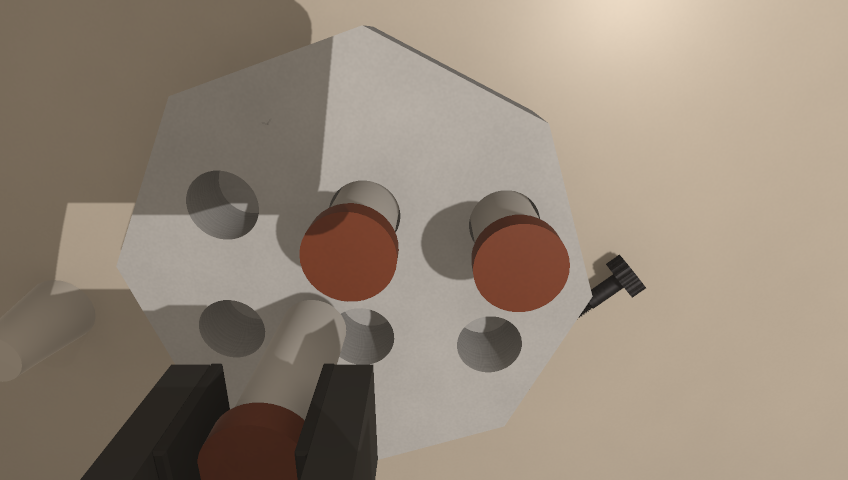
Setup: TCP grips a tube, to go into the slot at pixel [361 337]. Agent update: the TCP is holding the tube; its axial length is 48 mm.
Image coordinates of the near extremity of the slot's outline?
(370, 309)

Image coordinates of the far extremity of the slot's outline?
(352, 363)

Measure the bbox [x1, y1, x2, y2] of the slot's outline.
[329, 308, 394, 364]

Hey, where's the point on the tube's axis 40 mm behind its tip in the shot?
(268, 438)

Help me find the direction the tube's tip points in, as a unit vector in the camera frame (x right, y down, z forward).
[0.01, -0.37, 0.93]

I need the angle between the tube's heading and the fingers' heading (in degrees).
0°

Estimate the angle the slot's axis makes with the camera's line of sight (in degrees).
32°

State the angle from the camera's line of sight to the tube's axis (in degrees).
32°

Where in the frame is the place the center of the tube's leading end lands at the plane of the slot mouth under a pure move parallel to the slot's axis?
(319, 314)

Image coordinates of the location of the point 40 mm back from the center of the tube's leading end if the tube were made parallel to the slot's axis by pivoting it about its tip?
(269, 439)

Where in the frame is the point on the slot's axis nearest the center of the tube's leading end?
(358, 349)

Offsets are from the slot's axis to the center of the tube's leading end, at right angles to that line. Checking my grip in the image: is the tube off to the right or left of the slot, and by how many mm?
Left, 12.2 mm

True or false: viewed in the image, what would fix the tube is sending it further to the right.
True

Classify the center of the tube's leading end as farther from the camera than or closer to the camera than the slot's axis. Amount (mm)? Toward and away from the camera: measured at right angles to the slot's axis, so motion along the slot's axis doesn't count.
Closer, 3.1 mm

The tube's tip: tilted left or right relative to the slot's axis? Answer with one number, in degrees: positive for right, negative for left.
0

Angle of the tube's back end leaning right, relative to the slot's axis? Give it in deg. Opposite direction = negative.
0
